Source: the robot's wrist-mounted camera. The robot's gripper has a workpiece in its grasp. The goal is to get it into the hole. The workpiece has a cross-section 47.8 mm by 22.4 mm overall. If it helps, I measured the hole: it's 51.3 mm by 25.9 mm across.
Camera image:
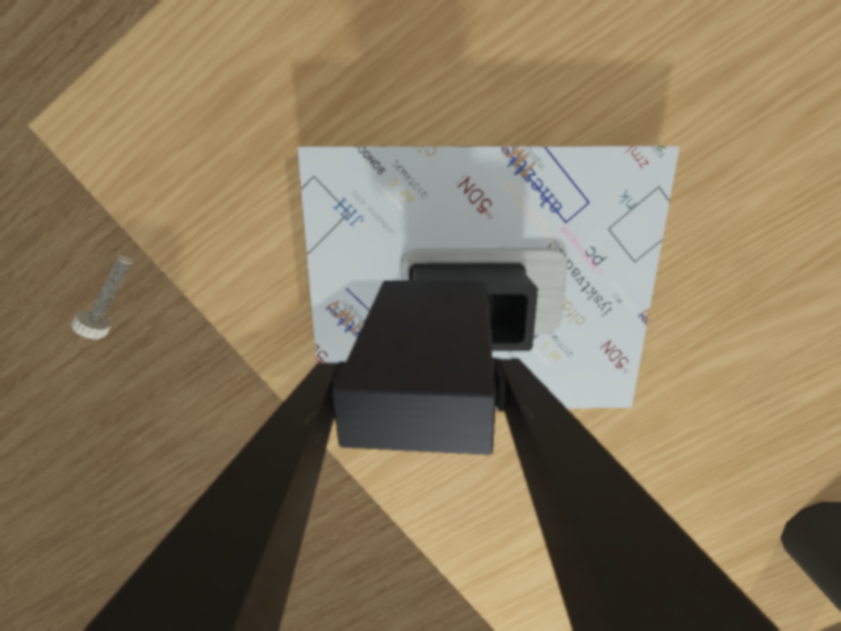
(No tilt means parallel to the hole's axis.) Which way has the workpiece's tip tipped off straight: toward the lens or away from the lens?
Toward the lens, by 4°.
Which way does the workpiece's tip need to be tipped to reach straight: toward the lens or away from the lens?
Away from the lens, by 4°.
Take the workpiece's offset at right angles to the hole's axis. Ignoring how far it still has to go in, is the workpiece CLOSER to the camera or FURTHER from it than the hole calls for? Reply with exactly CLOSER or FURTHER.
CLOSER
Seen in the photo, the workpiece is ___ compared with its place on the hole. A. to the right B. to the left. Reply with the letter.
B
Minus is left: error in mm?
-17 mm
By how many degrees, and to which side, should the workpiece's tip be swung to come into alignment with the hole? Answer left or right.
7 degrees, left
